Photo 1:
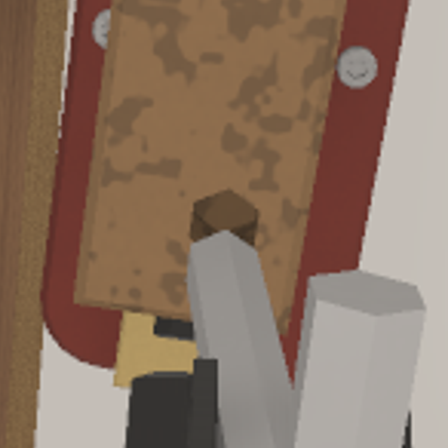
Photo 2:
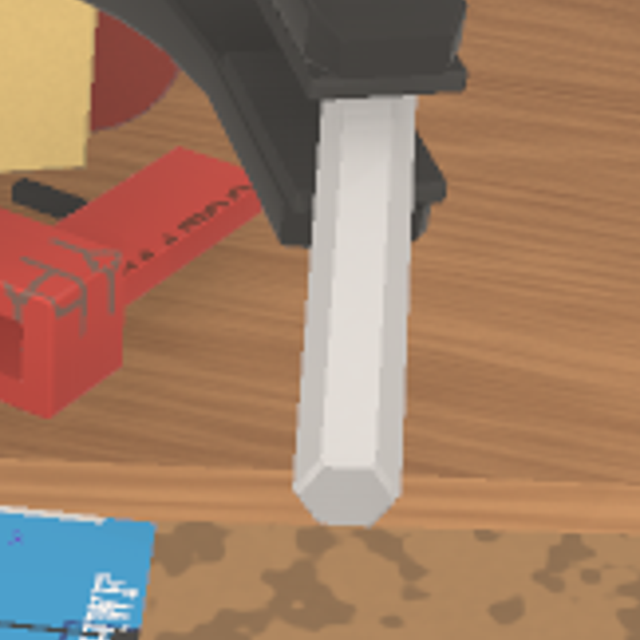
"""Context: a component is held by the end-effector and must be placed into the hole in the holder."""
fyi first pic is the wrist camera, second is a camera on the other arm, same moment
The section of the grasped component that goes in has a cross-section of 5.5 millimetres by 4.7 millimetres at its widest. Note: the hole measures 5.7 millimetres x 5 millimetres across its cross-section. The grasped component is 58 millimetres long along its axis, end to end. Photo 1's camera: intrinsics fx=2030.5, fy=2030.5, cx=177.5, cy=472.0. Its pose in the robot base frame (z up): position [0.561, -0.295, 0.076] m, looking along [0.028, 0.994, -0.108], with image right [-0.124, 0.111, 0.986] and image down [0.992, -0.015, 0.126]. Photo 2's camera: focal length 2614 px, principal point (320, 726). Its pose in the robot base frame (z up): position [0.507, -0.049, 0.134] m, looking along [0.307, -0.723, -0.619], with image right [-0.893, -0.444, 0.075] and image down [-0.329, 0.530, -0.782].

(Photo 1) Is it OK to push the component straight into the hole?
Not yet. Swing the component's tail end 6° left, pivoting on its tip. Then push it straight in.
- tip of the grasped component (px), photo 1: (220, 264)
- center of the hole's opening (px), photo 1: (224, 224)
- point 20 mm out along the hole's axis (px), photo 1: (216, 320)
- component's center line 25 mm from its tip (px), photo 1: (251, 410)
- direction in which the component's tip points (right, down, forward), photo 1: [-0.05, -0.44, 0.90]
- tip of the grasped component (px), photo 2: (346, 497)
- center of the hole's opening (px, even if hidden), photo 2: (339, 613)
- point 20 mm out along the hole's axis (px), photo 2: (356, 363)
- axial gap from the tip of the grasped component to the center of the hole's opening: 8.8 mm
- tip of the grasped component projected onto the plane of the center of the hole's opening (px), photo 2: (338, 613)
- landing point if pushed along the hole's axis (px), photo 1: (224, 224)
